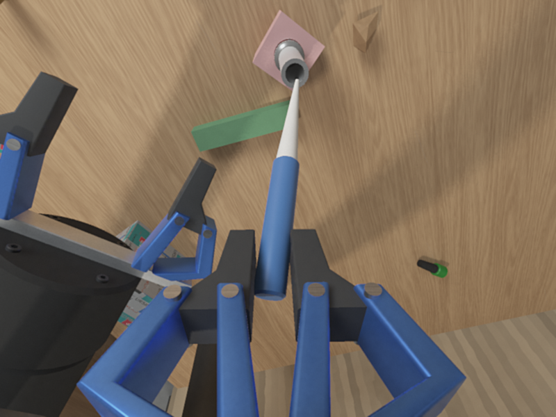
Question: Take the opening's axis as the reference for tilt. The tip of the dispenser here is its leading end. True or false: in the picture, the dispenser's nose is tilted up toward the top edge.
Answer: True
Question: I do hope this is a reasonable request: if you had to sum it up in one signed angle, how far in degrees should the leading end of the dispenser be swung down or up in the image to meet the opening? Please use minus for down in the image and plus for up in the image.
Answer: -26°
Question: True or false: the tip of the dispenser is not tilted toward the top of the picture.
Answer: False
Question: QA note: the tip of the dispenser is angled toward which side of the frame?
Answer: Right
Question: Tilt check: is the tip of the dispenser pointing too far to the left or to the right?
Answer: right
